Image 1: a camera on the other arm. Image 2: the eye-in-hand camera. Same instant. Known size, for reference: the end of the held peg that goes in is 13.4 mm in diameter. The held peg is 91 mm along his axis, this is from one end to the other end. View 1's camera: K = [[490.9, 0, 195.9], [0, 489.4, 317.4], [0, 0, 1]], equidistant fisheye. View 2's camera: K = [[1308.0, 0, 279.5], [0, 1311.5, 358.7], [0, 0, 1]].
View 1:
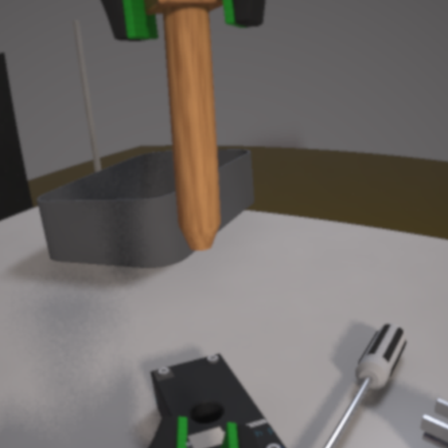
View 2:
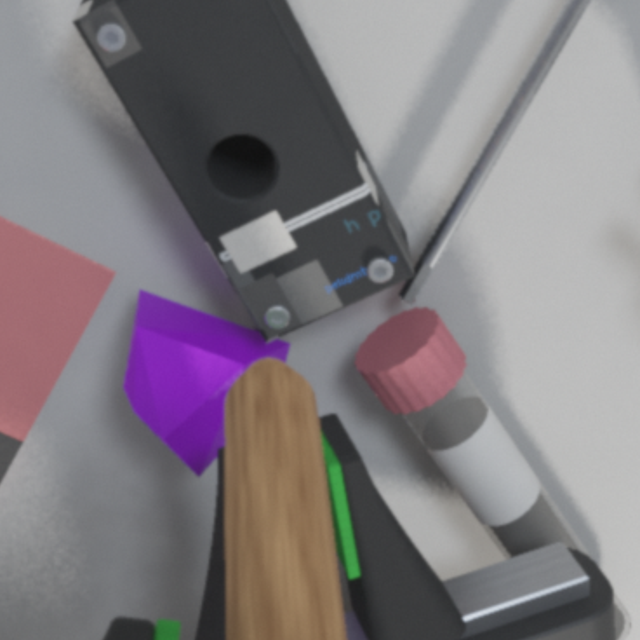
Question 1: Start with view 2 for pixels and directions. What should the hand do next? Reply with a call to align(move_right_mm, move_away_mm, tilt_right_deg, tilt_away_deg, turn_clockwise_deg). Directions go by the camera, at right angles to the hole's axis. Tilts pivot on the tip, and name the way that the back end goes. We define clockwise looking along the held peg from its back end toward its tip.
align(-6.1, -4.0, -2, 2, 0)
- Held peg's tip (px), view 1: (200, 247)
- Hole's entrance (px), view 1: (206, 411)
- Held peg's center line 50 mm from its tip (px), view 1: (190, 89)
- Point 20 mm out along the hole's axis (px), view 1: (201, 371)
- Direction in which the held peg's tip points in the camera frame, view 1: [0.06, 0.89, 0.45]
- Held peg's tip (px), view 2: (268, 378)
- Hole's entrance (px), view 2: (241, 168)
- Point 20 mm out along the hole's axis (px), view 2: (238, 210)
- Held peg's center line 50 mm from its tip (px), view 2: (282, 589)
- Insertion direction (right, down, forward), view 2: [0.00, -0.51, 0.86]
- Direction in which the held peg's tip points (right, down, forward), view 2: [-0.04, -0.48, 0.87]
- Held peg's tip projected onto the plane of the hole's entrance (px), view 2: (271, 188)
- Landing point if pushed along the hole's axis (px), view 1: (219, 418)

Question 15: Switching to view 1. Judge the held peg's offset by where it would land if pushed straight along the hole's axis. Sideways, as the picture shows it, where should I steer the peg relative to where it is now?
Further left

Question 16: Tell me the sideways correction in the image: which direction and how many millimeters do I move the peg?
Left, 4.8 mm

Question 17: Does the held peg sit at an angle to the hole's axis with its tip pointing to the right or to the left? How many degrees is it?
Left, 3 degrees

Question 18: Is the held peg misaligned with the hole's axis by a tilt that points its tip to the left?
Yes
